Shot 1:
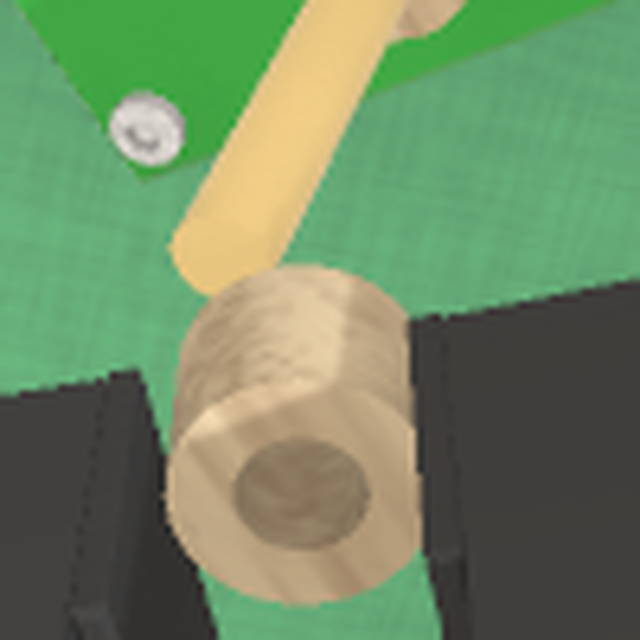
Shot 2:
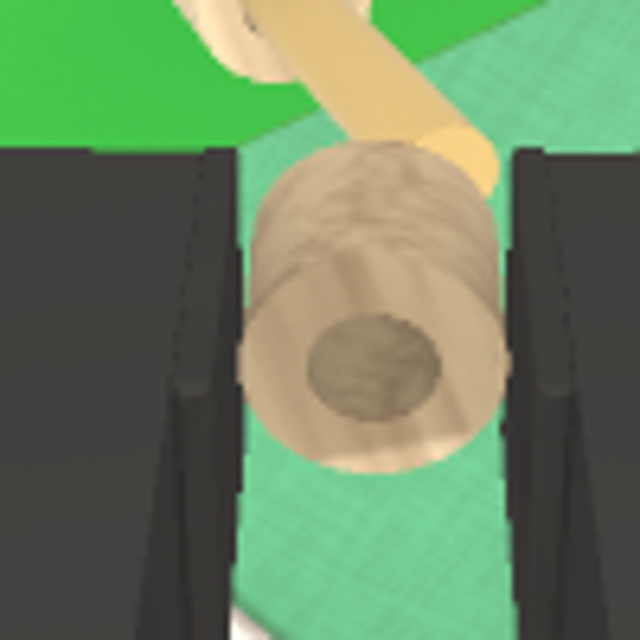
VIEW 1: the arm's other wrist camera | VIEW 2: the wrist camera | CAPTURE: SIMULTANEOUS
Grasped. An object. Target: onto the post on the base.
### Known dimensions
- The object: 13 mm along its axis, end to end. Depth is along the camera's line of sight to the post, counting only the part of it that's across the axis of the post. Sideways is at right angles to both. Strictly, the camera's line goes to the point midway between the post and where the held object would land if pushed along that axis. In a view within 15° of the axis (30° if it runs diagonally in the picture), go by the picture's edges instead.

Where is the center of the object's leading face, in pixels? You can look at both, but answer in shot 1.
(302, 372)

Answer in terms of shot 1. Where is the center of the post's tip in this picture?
(221, 259)

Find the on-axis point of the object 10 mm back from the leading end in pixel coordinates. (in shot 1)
(301, 469)

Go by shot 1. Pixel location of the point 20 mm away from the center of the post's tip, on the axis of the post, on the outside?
(103, 479)

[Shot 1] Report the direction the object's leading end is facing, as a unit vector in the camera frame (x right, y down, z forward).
[0.00, -0.27, 0.96]

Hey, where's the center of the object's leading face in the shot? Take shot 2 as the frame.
(374, 242)

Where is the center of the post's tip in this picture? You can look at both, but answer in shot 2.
(449, 174)

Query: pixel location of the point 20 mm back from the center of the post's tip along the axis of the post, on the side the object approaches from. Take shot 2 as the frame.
(576, 308)

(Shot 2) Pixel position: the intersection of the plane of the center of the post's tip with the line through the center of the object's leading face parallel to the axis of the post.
(324, 179)

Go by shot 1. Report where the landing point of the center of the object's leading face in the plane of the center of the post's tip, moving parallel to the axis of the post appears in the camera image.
(349, 269)

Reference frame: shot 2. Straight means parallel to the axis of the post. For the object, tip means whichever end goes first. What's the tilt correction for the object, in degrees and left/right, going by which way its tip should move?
18° left

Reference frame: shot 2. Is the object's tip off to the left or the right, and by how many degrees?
The right, 18°

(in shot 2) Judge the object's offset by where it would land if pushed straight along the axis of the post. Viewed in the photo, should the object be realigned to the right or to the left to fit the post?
Right

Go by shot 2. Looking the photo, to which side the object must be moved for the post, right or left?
Right

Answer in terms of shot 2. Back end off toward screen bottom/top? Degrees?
Toward screen bottom, 7°

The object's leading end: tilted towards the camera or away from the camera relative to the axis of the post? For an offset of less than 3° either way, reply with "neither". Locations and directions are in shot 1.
away
